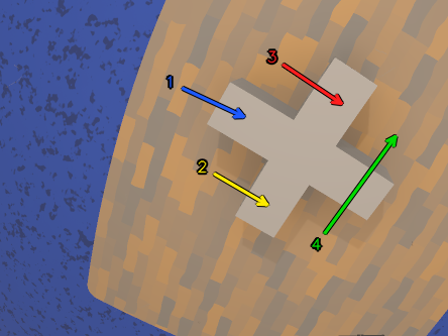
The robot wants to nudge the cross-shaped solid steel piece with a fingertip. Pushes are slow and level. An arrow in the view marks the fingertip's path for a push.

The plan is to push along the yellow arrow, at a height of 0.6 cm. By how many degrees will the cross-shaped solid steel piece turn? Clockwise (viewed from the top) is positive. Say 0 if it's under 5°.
-29
